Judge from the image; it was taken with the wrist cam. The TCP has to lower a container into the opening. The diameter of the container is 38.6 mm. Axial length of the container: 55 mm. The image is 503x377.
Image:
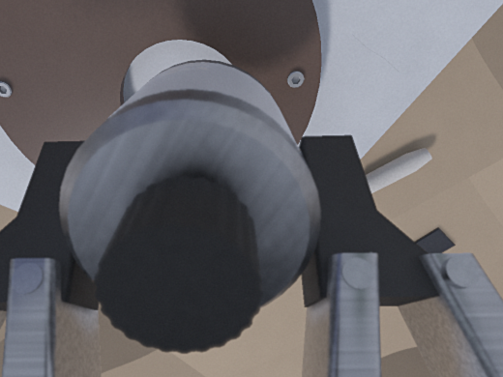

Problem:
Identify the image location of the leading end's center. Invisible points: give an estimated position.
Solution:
(206, 139)
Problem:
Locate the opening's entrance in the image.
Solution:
(183, 106)
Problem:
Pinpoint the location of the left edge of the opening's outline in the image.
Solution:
(120, 93)
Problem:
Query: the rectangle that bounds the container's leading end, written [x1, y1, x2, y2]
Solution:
[137, 68, 274, 199]
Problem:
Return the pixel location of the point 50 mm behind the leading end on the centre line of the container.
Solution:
(183, 266)
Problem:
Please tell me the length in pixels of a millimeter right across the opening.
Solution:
3.2
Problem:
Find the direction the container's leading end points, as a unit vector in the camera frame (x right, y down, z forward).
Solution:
[0.01, -0.44, 0.90]
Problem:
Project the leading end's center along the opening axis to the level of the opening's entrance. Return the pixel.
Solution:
(209, 101)
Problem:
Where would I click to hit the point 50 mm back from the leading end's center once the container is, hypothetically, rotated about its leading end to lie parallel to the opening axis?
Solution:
(189, 302)
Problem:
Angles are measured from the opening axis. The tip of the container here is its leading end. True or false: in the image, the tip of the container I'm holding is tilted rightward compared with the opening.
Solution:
True
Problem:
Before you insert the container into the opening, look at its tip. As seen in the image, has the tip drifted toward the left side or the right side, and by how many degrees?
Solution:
The right side, 2 degrees
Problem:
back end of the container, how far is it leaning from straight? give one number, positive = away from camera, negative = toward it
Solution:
-7°
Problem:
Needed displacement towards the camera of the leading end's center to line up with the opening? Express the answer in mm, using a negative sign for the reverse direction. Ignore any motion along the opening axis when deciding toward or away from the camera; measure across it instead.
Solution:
-3.3
